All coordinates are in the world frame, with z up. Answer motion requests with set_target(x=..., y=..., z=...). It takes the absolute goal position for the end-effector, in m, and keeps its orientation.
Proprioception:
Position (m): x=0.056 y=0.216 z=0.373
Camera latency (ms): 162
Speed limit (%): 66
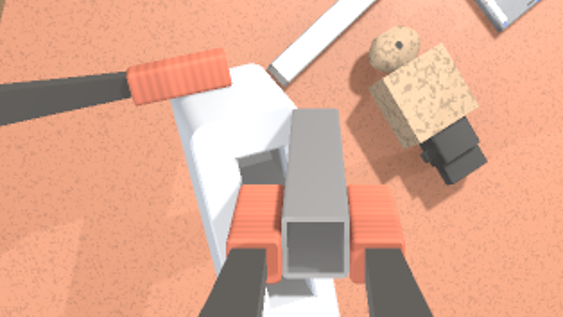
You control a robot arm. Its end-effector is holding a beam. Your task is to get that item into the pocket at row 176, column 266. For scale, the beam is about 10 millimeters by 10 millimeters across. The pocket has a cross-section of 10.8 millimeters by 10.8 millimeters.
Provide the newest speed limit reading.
66%
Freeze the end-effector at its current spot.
set_target(x=0.056, y=0.216, z=0.373)
